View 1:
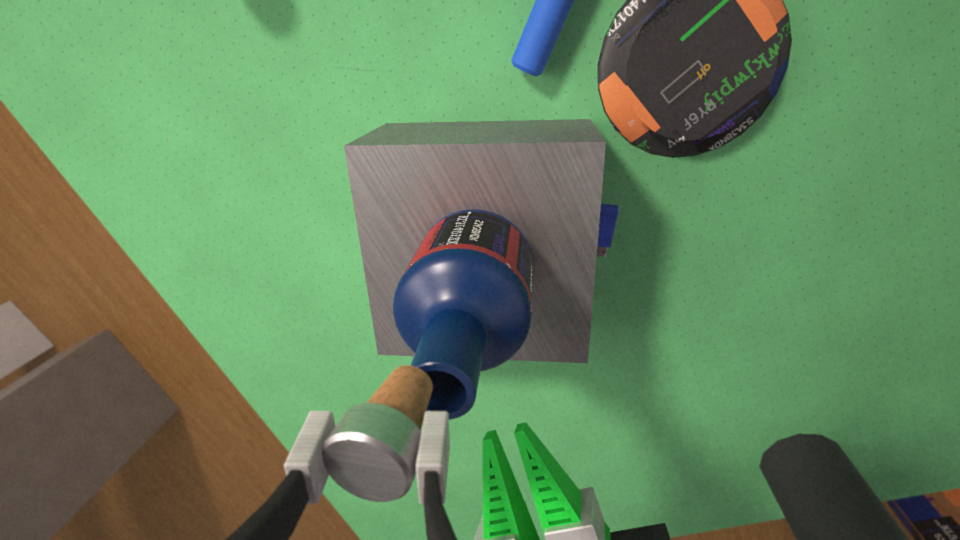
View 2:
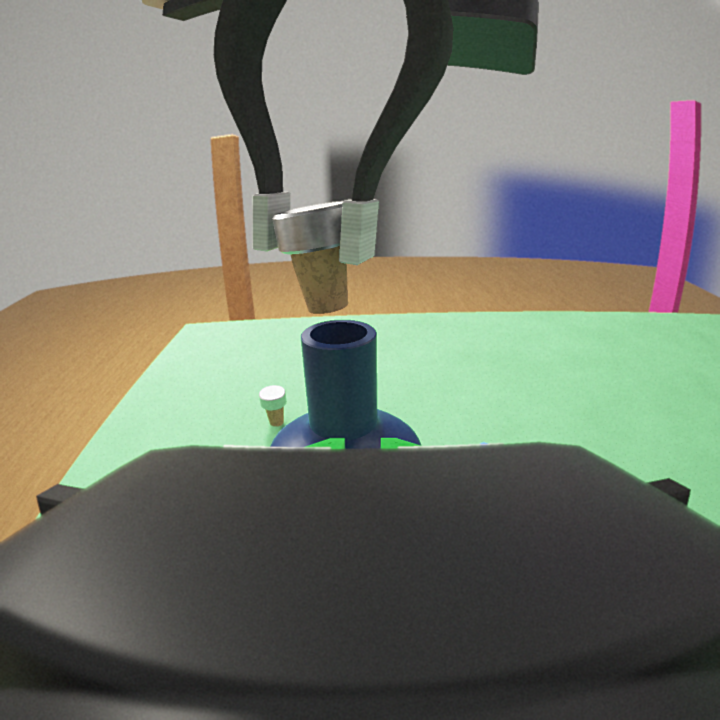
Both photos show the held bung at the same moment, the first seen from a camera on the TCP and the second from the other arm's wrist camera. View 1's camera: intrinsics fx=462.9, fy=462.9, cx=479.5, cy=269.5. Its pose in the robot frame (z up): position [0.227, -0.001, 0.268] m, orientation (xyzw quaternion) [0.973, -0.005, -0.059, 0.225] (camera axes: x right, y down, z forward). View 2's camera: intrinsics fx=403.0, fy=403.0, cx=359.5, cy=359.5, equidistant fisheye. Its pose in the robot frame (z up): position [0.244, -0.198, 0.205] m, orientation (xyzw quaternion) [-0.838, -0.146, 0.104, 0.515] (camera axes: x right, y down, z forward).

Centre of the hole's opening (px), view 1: [439, 392]
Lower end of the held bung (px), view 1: [411, 382]
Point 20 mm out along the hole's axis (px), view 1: [425, 442]
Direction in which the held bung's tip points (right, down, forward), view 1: [0.23, -0.46, 0.86]
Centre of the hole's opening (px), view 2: [338, 332]
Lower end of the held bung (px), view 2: [328, 306]
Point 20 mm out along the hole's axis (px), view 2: [335, 266]
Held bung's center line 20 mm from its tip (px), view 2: [316, 244]
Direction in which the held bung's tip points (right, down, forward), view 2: [0.15, 0.89, 0.43]
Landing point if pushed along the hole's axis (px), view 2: [329, 321]
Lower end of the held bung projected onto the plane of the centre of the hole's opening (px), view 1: [415, 372]

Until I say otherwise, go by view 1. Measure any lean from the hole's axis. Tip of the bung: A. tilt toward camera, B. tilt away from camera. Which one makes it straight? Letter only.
B

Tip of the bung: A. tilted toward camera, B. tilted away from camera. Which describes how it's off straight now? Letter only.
A

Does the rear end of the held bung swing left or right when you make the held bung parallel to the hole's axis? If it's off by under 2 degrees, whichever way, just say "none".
Right

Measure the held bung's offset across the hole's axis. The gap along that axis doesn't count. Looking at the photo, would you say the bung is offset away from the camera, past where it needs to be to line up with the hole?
No

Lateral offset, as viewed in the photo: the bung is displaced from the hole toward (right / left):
Left

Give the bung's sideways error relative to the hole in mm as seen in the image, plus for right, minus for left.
-9 mm

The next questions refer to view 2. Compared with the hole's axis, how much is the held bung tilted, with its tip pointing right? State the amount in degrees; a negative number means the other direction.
7

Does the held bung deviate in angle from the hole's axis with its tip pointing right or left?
Right
